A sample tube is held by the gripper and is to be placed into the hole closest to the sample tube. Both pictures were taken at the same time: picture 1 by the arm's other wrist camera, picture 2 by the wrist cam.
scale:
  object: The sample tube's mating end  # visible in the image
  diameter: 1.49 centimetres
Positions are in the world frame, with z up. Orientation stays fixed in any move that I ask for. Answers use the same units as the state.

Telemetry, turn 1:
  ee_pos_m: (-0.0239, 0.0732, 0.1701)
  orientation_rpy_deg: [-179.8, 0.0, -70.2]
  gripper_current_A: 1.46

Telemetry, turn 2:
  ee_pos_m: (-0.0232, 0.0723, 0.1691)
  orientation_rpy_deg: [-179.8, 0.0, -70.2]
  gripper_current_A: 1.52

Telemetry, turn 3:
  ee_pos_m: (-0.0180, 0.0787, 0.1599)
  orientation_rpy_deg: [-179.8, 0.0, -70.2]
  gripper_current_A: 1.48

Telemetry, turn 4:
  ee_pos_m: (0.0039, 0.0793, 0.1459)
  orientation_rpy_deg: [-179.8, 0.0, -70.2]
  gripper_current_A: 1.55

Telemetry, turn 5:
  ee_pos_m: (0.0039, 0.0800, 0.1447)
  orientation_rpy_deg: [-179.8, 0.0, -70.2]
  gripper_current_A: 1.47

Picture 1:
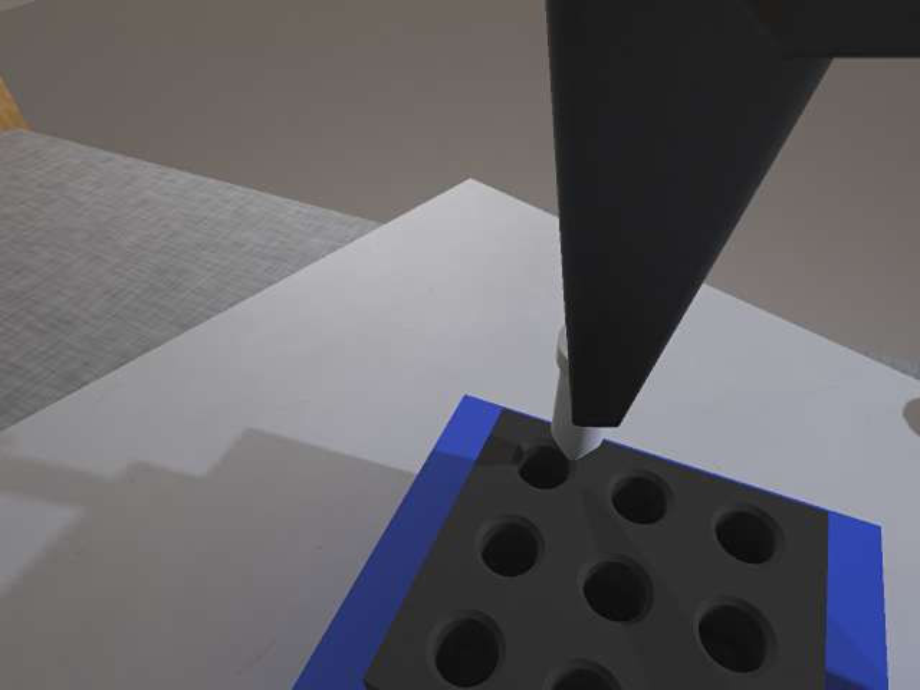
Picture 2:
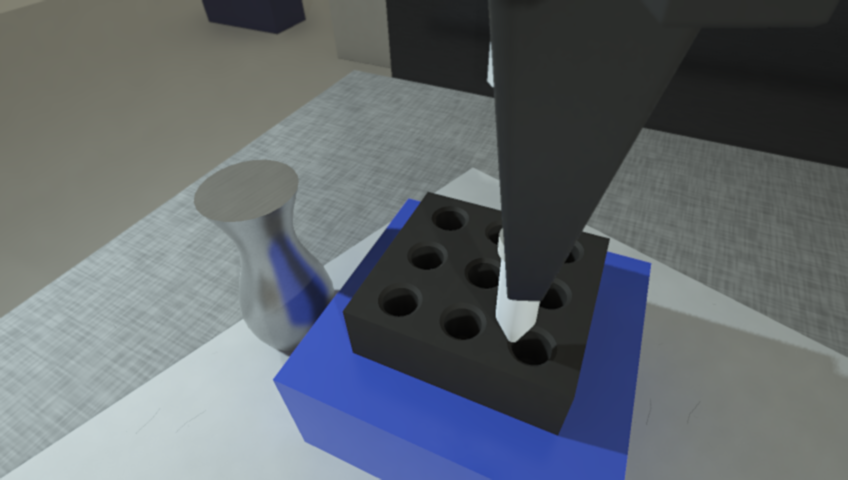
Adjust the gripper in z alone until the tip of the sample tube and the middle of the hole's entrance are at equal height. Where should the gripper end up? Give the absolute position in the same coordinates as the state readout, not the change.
(0.0039, 0.0800, 0.1402)
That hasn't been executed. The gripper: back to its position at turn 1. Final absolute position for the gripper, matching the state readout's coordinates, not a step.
(-0.0239, 0.0732, 0.1701)
